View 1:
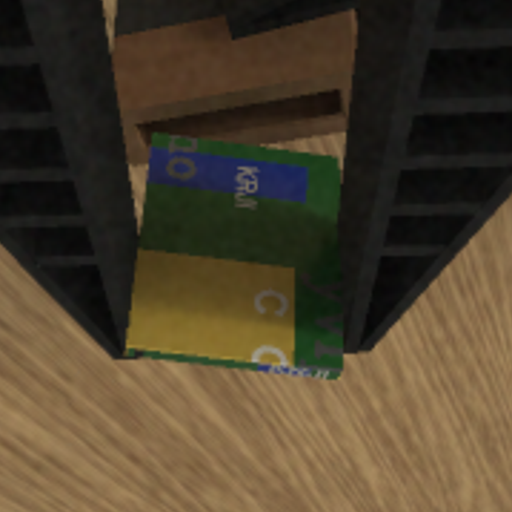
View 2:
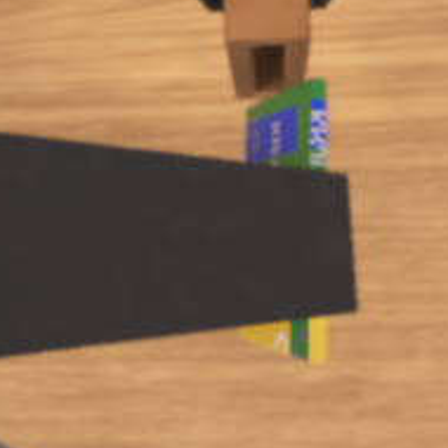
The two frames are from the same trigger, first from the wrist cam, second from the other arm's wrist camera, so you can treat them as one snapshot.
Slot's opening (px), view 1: [238, 121]
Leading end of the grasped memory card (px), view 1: [245, 149]
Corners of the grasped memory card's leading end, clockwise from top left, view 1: [152, 131], [339, 155], [335, 167], [151, 142]
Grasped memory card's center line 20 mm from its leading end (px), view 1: [238, 275]
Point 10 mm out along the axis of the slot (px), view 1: [238, 182]
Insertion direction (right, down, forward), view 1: [0.01, -0.86, 0.51]
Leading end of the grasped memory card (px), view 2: [282, 94]
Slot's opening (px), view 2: [268, 72]
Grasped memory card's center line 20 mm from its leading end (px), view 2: [279, 247]
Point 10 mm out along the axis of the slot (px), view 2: [270, 145]
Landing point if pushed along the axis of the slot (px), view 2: [282, 71]
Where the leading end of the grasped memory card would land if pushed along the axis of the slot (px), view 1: [245, 130]

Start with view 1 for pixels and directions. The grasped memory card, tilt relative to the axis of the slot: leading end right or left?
Right

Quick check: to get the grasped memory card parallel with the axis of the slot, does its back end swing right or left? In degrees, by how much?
3° right

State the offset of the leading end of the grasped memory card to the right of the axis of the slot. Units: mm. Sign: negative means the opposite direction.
+1

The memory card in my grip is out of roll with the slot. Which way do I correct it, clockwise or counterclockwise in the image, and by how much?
Counterclockwise, by 21°.

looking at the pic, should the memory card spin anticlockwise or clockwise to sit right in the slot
anticlockwise

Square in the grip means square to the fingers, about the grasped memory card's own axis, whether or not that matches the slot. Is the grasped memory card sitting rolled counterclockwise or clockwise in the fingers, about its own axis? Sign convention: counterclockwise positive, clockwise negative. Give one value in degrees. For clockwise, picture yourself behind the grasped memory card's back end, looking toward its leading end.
-9

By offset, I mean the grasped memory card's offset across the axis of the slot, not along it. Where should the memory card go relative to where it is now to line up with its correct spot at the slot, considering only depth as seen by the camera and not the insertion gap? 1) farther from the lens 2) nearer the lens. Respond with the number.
2

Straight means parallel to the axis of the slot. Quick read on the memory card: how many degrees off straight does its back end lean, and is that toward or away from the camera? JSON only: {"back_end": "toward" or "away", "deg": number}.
{"back_end": "toward", "deg": 2}

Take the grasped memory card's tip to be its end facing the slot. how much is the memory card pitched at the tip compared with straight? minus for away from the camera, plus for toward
-2°

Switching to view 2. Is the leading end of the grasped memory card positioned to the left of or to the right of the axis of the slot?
Right
